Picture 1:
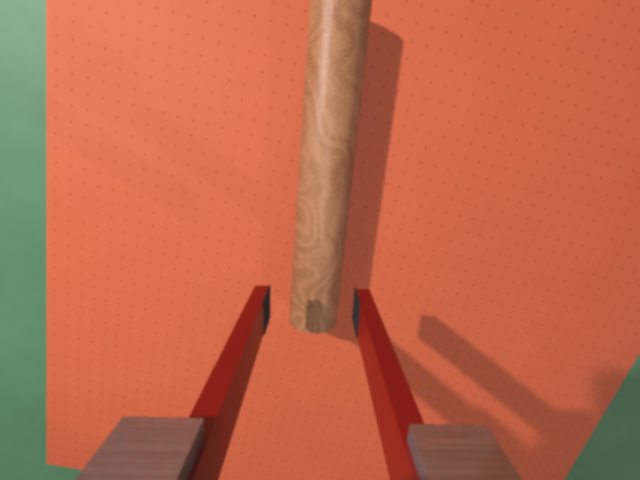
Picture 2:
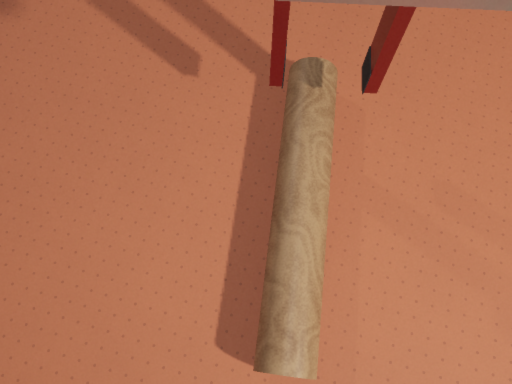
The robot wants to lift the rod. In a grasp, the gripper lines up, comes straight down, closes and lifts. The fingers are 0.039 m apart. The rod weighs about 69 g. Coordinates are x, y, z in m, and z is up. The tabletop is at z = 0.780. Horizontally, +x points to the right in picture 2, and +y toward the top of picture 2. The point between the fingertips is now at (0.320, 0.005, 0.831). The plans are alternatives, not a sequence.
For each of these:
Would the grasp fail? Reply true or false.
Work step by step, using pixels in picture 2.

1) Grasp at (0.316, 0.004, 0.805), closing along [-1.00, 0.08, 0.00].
Open fingertips: (274, 106) and (343, 112)
Their height above the table: 0.025 m
Way in: clear.
The fingers overlap it by 0.004 m from their tips.
They meet a corner or a slope.
That's too steep for friction to hold.
Answer: true

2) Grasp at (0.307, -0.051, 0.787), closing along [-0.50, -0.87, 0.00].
Open fingertips: (274, 242) and (308, 184)
Their height above the table: 0.007 m
Way in: a finger hits the rod at (306, 163).
Answer: true

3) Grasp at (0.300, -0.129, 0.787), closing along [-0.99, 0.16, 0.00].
Open fingertips: (243, 358) and (323, 372)
Their height above the table: 0.007 m
Way in: clear.
The fingers overlap it by 0.023 m from their tips.
Width at the pads: 0.029 m
Once gripped, the pads press on it head-on.
Weight: about 69 g
Center of mass: (300, 203), 0.082 m horizontally from the middle of where it's gripped
The pads can hold that.
Answer: false
